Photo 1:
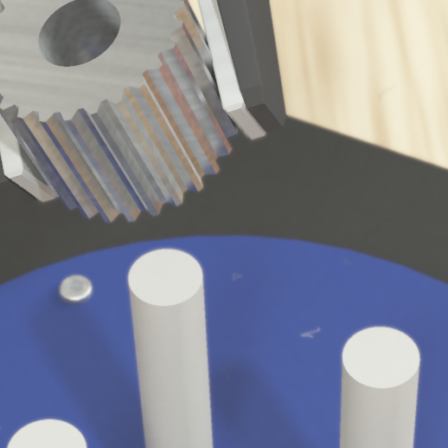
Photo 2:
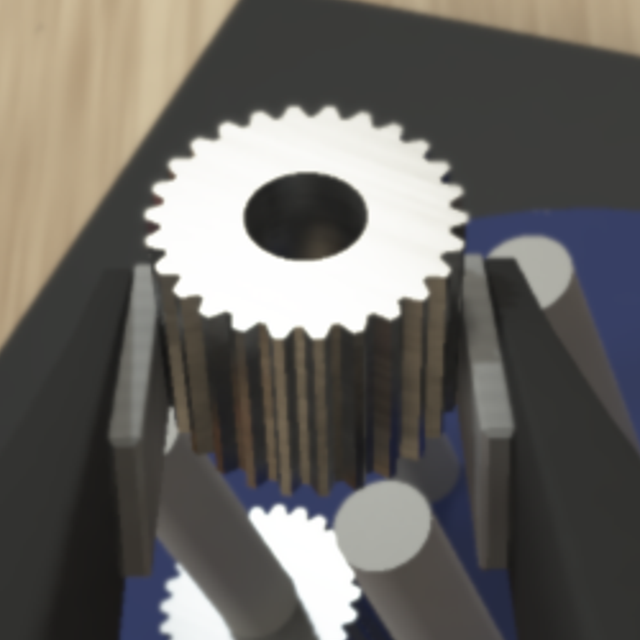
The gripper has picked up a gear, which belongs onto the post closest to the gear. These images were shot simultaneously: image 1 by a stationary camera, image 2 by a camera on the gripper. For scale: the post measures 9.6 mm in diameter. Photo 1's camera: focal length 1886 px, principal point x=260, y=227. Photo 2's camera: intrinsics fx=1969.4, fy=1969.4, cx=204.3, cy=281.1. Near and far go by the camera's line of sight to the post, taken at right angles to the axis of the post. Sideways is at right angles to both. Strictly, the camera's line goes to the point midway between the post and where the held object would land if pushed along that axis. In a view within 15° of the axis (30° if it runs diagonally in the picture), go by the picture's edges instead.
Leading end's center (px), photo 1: x=140, y=135
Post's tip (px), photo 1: x=165, y=277
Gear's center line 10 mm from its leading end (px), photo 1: x=110, y=84
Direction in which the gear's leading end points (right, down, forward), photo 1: [0.30, 0.55, 0.78]
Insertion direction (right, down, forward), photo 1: [0.01, 0.67, 0.75]
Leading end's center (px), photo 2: x=311, y=378
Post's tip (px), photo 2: x=381, y=525
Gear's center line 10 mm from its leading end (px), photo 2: x=308, y=299
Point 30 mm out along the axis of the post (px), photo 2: x=277, y=352
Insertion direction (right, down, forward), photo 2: [0.35, 0.57, 0.74]
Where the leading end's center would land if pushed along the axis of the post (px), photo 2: x=397, y=525
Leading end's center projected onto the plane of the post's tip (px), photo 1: x=153, y=276
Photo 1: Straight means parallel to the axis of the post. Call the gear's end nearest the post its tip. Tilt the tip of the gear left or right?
Left
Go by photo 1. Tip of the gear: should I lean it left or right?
Left.
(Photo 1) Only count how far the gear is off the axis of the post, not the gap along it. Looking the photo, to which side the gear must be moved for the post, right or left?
Right
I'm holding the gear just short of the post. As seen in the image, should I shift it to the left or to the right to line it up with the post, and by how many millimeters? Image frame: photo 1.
To the right, 1.6 mm
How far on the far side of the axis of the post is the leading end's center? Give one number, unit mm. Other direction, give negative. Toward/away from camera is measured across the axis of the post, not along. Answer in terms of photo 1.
0.2
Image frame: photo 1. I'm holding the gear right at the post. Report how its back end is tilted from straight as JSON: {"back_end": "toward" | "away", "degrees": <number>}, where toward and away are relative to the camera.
{"back_end": "toward", "degrees": 5}
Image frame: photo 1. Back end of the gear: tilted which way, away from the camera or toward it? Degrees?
Toward the camera, 5°
